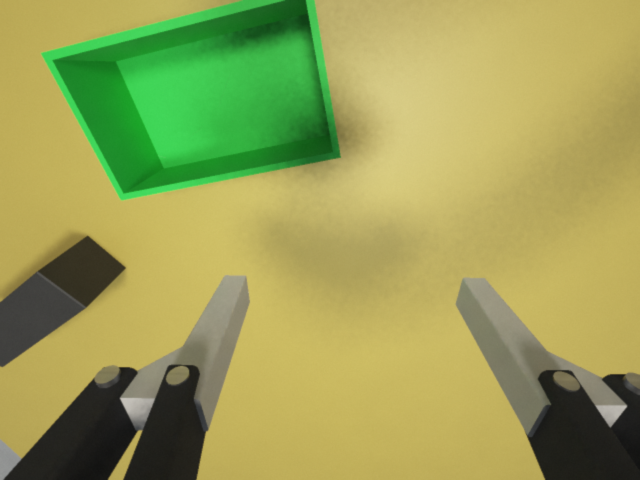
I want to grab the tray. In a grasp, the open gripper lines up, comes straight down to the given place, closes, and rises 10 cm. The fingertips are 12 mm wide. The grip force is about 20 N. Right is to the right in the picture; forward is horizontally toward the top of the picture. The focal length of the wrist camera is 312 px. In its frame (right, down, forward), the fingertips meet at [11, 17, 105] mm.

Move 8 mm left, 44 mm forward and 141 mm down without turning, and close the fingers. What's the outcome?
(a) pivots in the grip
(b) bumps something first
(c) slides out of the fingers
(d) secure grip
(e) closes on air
d

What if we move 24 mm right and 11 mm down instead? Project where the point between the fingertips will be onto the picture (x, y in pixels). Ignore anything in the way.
[417, 272]

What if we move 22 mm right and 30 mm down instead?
[399, 246]
